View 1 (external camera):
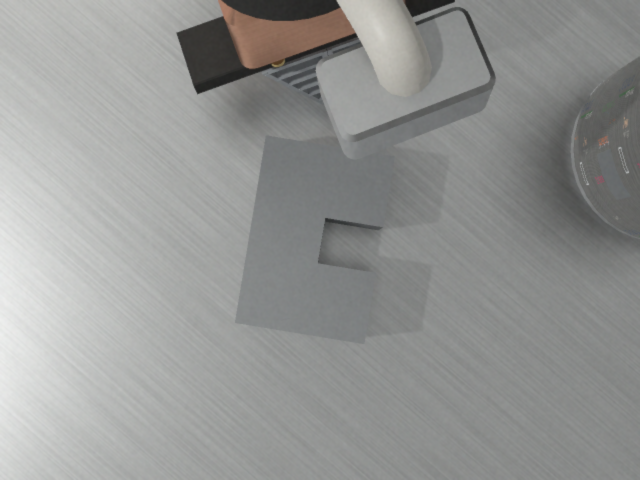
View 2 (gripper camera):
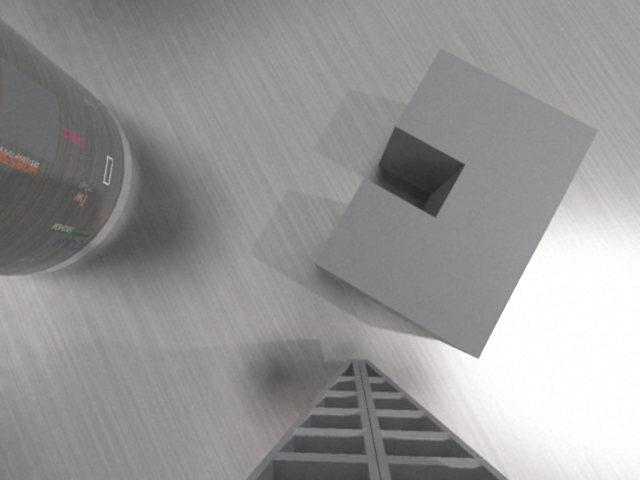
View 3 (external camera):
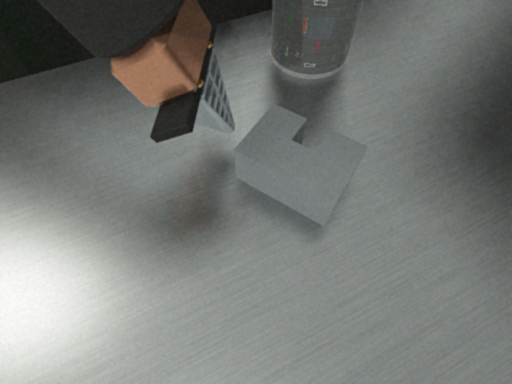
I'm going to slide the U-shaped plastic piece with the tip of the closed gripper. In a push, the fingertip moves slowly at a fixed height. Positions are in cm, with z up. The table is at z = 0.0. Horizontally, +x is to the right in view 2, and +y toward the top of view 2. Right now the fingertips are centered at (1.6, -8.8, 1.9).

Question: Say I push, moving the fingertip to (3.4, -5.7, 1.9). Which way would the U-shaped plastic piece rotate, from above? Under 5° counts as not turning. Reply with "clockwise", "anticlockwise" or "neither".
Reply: neither

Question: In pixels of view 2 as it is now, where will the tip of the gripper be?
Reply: (416, 262)

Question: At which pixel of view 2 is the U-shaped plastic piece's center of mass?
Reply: (444, 211)

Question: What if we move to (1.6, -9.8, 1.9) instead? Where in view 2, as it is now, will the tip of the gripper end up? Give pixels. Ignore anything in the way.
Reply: (358, 401)
